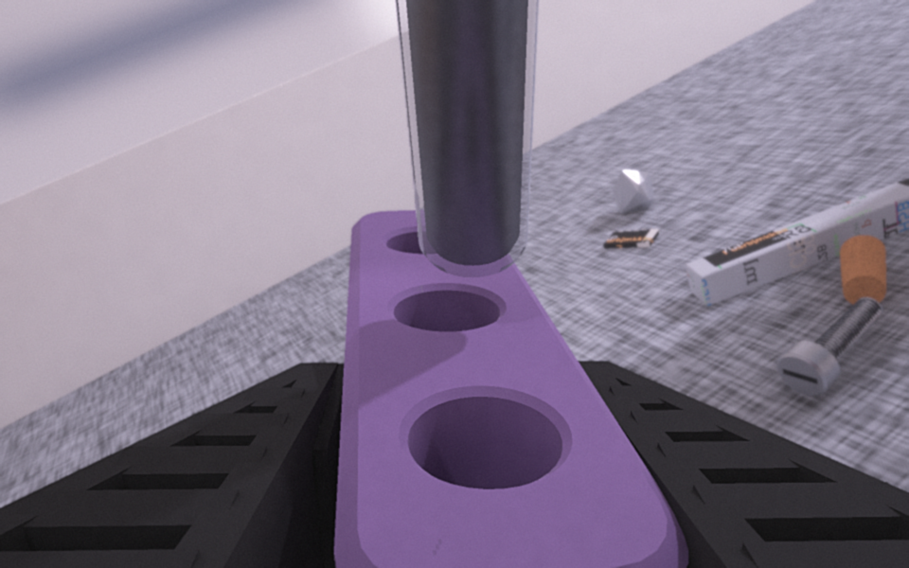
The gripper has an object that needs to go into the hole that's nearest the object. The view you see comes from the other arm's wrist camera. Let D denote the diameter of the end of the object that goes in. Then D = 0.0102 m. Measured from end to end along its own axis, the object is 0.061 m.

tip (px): (473, 245)
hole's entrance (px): (447, 305)
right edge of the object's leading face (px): (521, 244)
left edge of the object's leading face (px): (425, 246)
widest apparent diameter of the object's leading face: 97 px
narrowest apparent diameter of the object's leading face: 61 px
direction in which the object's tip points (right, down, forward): [0.04, 0.74, 0.67]
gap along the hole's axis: 7.8 mm
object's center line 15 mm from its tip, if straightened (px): (476, 79)
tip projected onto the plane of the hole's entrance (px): (471, 319)

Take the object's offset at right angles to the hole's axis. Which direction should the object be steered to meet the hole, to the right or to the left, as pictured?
It should be steered to the left.

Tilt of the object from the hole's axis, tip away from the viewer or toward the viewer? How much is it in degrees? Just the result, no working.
20° away

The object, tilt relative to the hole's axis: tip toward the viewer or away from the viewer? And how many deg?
20° away

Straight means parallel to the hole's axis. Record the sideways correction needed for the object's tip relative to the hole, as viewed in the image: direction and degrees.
Left, 3°

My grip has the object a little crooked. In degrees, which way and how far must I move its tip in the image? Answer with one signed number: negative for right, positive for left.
3°

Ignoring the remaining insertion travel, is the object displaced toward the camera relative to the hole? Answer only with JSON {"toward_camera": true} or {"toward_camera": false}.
{"toward_camera": true}

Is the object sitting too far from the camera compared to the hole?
No
